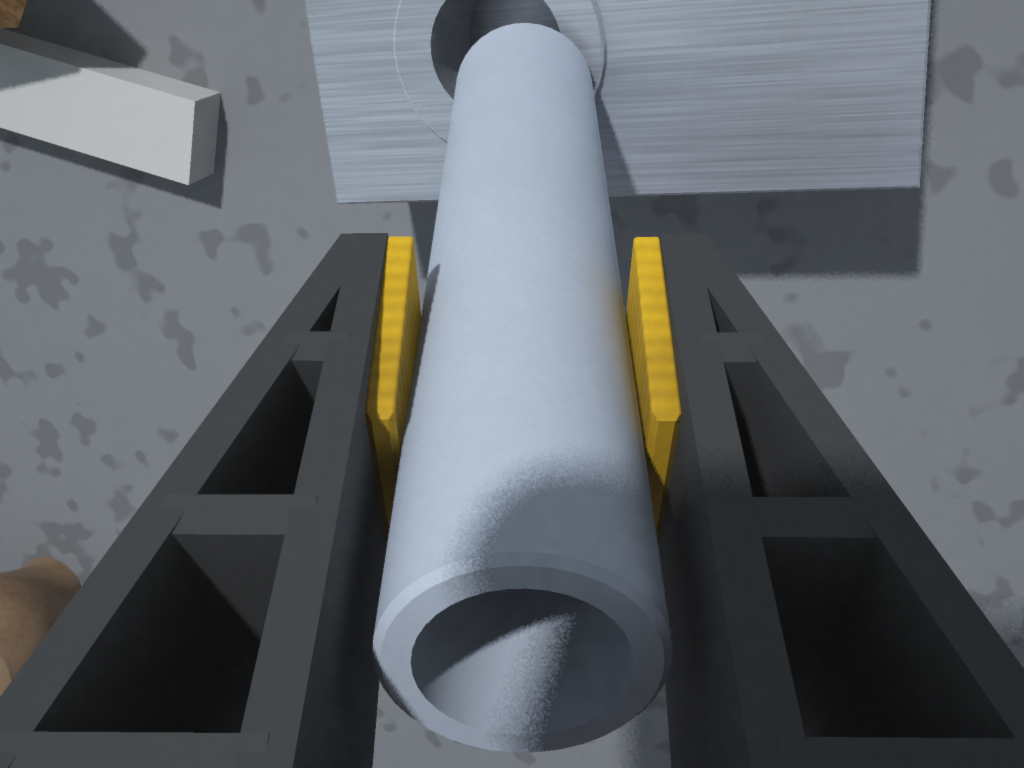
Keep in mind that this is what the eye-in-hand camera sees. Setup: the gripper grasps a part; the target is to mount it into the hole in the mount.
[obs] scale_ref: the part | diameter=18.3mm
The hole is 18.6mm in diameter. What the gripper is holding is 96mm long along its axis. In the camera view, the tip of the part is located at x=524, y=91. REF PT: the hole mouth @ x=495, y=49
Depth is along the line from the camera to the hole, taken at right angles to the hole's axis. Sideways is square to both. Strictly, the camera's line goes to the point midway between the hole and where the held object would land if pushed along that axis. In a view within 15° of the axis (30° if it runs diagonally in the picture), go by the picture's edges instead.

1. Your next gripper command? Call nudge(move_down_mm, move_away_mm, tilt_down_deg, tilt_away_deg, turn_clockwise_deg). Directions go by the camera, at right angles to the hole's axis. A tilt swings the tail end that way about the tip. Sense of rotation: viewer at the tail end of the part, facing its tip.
nudge(-6.6, 1.6, -16, 7, 0)
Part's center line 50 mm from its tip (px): x=523, y=279
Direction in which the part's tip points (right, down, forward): [0.01, -0.58, 0.81]
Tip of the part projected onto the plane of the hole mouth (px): x=529, y=88
